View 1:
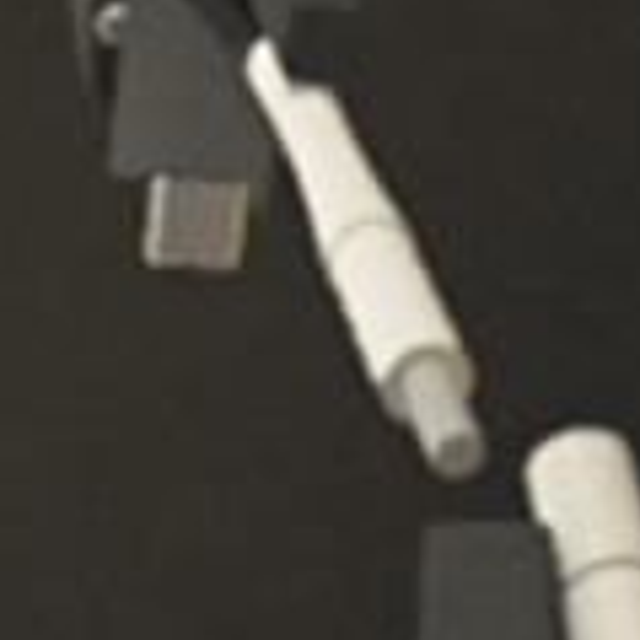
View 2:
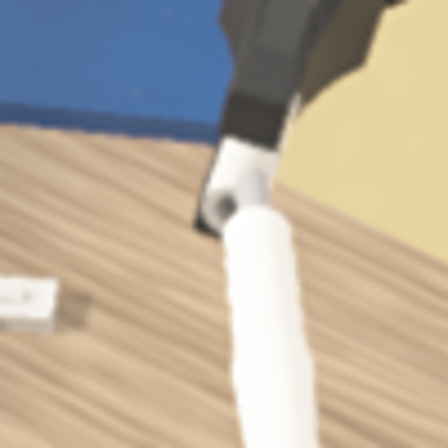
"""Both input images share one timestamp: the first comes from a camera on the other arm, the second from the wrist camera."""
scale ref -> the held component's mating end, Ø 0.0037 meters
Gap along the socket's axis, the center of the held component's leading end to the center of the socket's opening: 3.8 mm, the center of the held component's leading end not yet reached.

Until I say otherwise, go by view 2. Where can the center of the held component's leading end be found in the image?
[251, 180]

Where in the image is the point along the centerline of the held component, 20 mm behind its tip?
[264, 294]

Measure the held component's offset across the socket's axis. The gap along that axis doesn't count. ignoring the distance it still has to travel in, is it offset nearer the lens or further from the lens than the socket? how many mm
nearer the lens, 8 mm

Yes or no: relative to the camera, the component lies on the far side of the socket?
No

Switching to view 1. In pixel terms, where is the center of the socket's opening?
[579, 466]

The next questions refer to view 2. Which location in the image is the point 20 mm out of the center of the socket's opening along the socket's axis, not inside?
[192, 326]

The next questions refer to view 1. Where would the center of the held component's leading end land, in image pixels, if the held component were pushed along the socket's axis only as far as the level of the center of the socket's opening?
[466, 494]

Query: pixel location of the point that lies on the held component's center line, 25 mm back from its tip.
[386, 292]

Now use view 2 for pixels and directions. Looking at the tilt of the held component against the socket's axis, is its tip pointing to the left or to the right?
Left

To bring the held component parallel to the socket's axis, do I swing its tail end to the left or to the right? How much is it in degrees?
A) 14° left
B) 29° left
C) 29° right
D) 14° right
A

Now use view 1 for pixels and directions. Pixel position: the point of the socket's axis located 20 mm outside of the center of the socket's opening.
[529, 275]

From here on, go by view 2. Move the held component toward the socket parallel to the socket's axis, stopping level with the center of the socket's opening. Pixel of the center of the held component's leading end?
[258, 160]

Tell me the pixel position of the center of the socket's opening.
[232, 211]

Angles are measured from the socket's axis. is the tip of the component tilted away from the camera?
yes

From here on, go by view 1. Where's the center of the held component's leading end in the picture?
[458, 454]

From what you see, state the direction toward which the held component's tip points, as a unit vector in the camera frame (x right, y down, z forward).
[0.27, 0.43, -0.86]

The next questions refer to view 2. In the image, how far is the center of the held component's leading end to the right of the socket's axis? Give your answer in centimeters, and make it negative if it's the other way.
0.1

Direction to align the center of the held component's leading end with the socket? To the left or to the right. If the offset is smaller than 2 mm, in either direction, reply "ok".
ok
